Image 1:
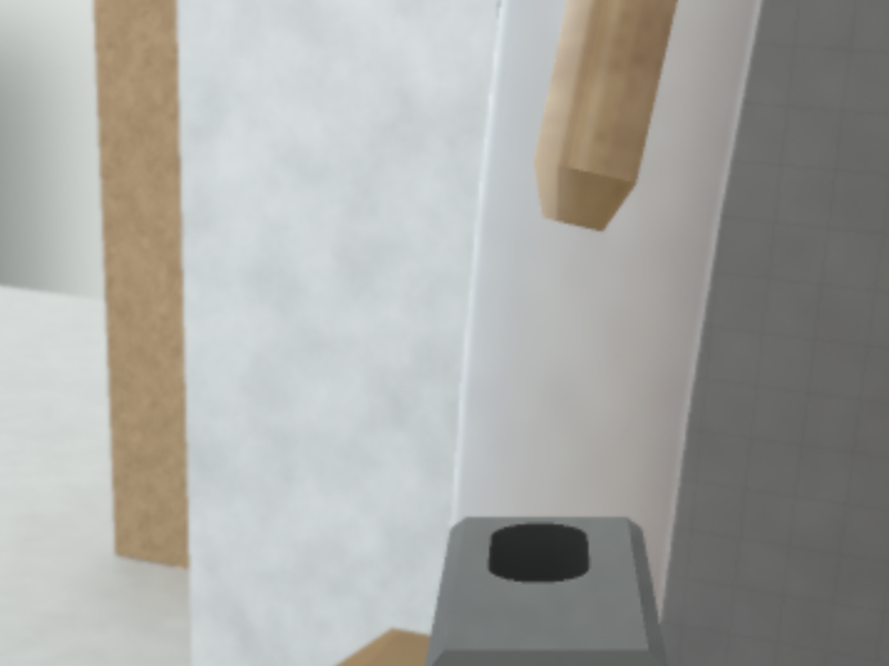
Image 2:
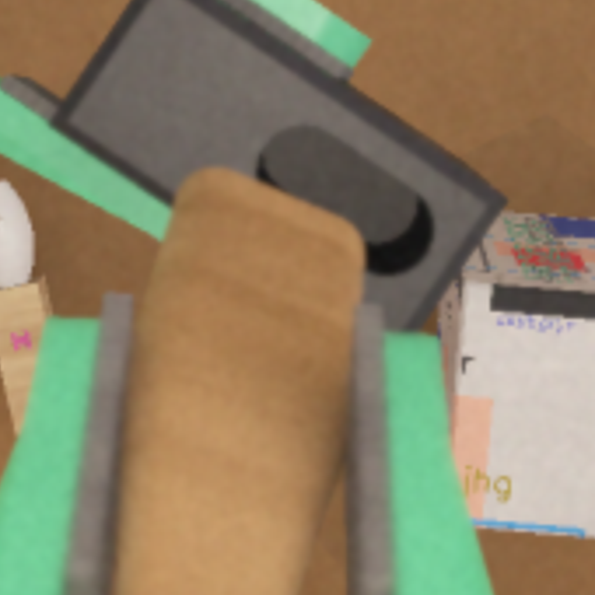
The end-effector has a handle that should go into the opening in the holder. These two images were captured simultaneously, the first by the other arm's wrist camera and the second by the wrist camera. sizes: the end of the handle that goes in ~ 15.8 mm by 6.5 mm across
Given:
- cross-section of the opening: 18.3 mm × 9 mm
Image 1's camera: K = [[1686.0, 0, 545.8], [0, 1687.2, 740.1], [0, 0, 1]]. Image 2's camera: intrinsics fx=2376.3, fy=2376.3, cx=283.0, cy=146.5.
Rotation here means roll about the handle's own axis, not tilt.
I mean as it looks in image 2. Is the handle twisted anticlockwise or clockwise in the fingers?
Clockwise
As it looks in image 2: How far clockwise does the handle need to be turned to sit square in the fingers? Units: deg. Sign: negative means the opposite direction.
-20.8
